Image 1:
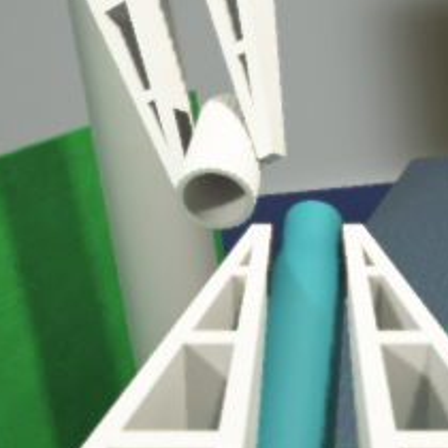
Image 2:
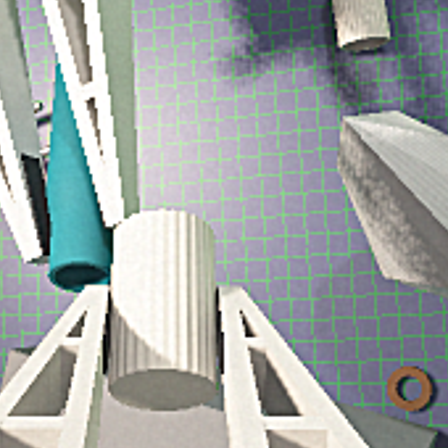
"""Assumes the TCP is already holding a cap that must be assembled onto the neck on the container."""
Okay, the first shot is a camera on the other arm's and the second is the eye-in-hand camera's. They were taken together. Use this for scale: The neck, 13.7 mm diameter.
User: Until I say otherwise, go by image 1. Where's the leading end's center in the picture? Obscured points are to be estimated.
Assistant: x=214, y=198

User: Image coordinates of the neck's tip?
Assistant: x=313, y=222

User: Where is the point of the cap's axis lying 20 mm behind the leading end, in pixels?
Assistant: x=228, y=147

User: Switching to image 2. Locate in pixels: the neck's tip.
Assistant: x=81, y=277

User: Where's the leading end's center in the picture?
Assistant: x=163, y=236

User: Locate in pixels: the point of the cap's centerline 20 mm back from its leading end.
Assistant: x=163, y=332

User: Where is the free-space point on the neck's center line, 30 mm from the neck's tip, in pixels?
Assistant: x=73, y=419

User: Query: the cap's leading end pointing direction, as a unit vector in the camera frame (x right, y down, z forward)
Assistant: [0.00, -0.82, 0.57]

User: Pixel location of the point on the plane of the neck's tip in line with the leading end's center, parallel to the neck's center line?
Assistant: x=163, y=235

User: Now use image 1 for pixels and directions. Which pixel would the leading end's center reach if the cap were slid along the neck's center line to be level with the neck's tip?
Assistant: x=214, y=199

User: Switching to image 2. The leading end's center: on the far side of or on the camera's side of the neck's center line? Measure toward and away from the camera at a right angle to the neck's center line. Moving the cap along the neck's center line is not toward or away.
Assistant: Camera's side

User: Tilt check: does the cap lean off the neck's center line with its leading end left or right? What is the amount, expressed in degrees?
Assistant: 0 degrees

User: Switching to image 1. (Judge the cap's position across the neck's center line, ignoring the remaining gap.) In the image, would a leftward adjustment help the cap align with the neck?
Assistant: No
